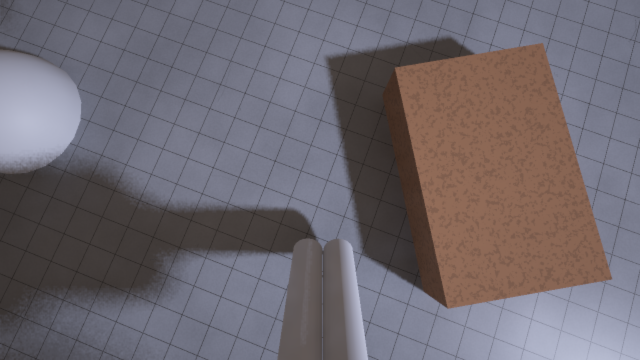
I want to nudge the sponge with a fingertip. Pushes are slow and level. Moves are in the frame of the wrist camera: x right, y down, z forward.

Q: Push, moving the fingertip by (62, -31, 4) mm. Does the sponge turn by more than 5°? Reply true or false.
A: false

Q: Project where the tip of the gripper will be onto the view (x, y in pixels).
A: (458, 182)

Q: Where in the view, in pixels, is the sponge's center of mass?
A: (480, 173)

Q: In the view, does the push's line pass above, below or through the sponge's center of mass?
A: Through it
